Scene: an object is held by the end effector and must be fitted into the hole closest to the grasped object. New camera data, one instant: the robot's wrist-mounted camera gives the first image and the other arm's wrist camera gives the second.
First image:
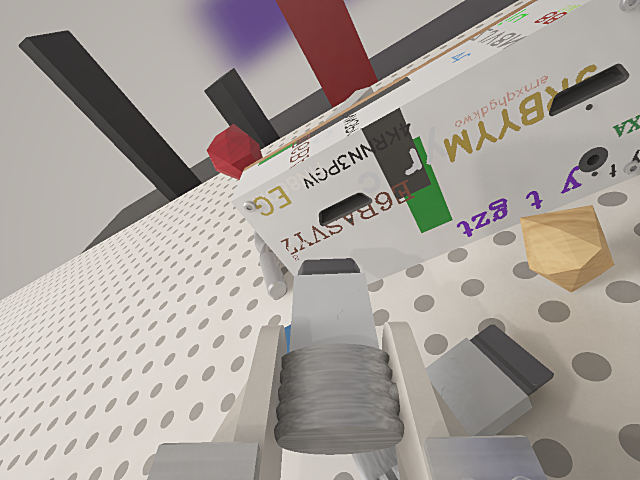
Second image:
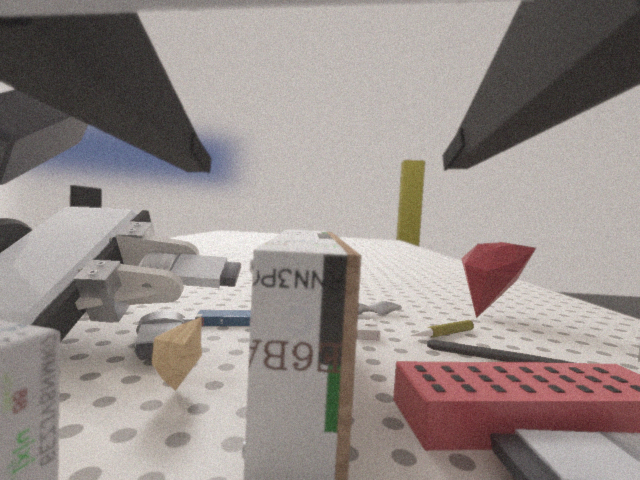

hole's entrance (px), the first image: (343, 208)
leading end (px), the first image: (328, 264)
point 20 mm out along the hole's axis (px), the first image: (346, 237)
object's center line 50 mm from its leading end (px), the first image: (337, 401)
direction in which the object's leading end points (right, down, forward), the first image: [-0.02, -0.57, 0.82]
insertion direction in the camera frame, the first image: [-0.01, -0.59, 0.80]
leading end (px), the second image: (238, 273)
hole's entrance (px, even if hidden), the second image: (280, 274)
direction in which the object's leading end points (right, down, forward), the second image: [1.00, 0.08, 0.03]
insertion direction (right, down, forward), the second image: [1.00, 0.05, 0.01]
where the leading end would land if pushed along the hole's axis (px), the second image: (281, 275)
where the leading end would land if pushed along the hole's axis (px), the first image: (326, 221)
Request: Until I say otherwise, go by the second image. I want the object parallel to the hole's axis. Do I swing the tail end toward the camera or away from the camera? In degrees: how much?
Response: away, 1.6°
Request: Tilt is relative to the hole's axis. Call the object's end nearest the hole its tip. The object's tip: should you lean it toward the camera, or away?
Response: toward
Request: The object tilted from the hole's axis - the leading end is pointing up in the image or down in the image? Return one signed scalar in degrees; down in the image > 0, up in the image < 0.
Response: +1.2
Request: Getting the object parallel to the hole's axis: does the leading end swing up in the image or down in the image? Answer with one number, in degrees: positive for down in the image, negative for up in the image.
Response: -1.2
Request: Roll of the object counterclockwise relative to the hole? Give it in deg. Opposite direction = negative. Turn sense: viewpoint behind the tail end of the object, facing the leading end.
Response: -28.0
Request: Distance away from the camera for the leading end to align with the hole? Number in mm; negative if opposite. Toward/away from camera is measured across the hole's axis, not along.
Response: -9.2
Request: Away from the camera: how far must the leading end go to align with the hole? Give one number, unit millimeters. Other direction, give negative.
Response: -9.2
